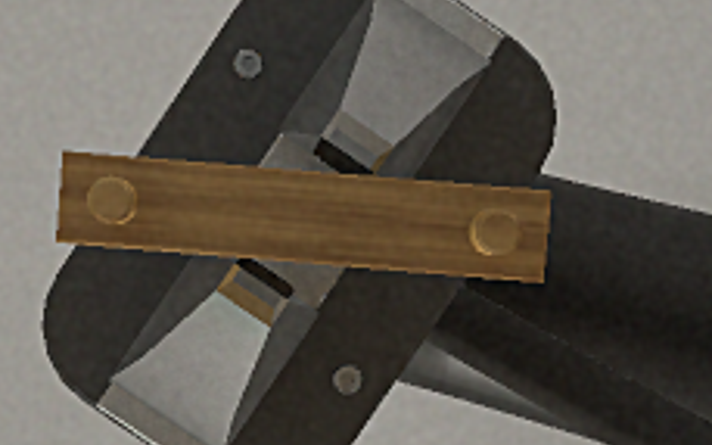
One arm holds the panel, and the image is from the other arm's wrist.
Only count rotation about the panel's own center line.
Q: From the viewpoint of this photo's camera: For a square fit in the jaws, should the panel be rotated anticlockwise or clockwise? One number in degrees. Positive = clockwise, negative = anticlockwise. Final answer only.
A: 30
